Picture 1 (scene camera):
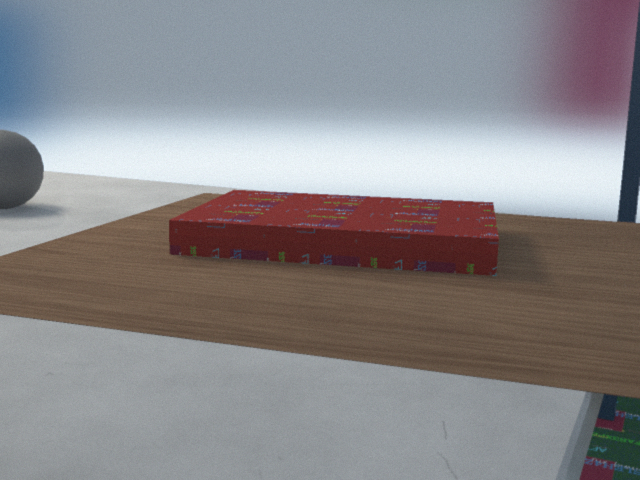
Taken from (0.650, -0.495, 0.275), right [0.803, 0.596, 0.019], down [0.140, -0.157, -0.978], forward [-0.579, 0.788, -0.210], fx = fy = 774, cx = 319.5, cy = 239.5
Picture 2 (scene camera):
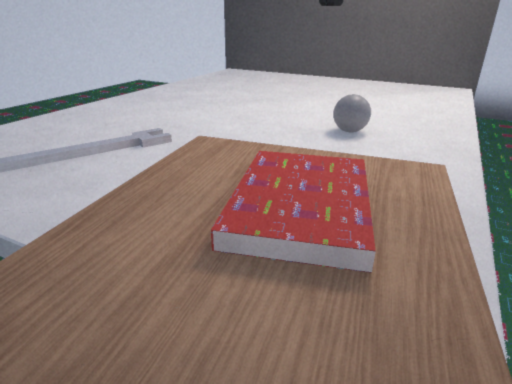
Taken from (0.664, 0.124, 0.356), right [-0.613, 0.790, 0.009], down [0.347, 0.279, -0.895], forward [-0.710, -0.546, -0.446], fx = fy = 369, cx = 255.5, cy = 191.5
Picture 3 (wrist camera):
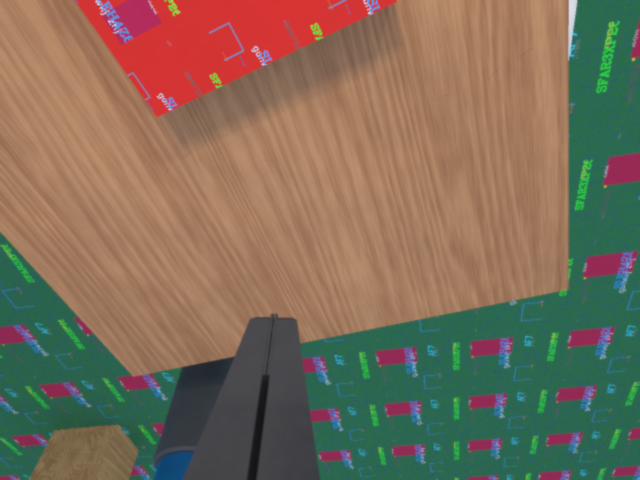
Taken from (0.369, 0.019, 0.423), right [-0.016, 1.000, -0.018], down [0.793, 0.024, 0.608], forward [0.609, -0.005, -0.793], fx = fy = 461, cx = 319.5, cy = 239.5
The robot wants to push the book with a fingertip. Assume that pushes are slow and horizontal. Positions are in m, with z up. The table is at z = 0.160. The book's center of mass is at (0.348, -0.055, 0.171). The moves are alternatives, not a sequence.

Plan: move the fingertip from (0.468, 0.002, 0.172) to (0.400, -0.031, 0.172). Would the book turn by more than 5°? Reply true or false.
false

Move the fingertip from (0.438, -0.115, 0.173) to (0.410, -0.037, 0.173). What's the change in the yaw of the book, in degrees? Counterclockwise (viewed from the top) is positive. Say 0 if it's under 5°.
25

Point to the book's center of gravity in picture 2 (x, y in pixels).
(301, 196)

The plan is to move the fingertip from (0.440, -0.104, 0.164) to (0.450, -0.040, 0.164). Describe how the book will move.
It slides, and turns counterclockwise by about 20° (seen from above).

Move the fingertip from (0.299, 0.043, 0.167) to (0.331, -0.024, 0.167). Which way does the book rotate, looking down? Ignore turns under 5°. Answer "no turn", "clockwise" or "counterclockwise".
no turn

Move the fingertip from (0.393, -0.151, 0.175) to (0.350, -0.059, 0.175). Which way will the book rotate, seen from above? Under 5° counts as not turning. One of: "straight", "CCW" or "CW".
straight
